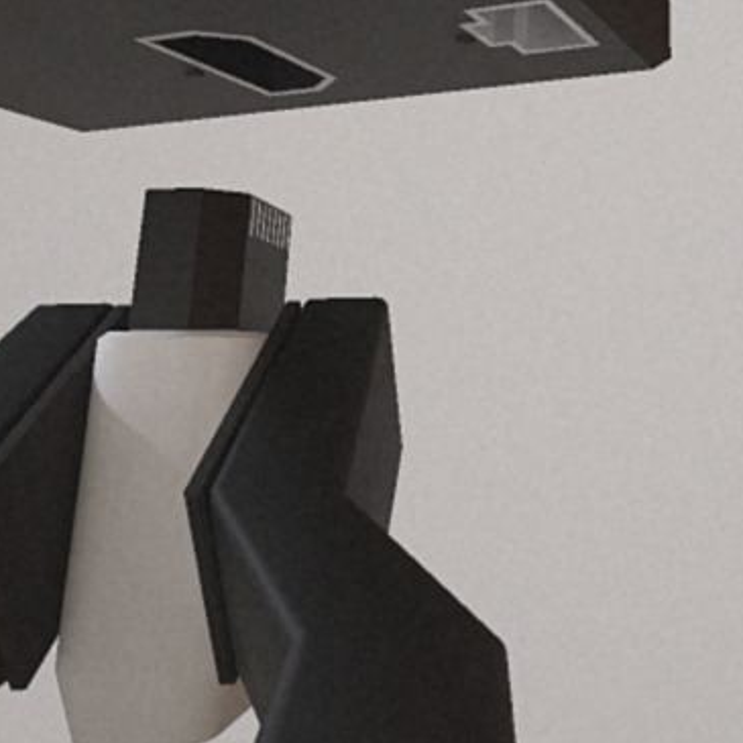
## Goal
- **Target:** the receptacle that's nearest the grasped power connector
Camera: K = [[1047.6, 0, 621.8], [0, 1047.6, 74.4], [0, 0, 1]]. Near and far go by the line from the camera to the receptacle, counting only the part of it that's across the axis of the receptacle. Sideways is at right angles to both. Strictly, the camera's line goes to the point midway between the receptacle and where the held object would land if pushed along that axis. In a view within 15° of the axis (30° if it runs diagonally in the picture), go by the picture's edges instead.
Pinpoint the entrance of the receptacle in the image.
(251, 64)
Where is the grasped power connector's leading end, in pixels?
(229, 204)
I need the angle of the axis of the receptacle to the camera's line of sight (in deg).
73
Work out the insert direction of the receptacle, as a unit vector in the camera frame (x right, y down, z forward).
[-0.01, -0.95, 0.30]
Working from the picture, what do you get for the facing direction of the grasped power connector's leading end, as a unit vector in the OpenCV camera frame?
[-0.01, -0.96, 0.29]
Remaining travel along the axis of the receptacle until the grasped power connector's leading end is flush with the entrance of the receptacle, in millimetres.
15 mm
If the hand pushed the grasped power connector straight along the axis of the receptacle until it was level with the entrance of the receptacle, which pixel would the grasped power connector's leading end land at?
(244, 65)
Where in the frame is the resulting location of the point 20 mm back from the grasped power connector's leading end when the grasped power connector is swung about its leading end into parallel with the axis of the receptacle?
(207, 407)
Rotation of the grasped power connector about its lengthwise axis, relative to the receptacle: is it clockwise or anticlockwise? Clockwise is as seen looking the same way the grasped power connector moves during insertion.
Clockwise
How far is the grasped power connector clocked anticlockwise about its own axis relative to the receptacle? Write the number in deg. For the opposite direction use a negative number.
-19
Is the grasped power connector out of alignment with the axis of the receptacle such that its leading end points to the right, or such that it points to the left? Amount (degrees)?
0°
